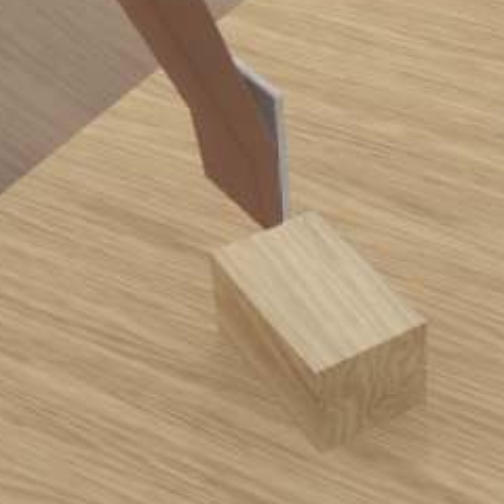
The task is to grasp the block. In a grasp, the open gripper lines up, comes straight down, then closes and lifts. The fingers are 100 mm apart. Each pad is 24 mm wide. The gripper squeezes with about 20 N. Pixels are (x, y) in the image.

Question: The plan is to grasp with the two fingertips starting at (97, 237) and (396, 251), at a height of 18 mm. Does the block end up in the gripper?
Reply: No
